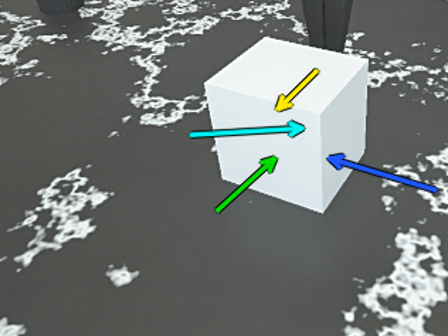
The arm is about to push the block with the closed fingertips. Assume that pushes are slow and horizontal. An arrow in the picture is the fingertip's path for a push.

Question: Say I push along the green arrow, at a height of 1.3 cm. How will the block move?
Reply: It slides along with almost no turn.
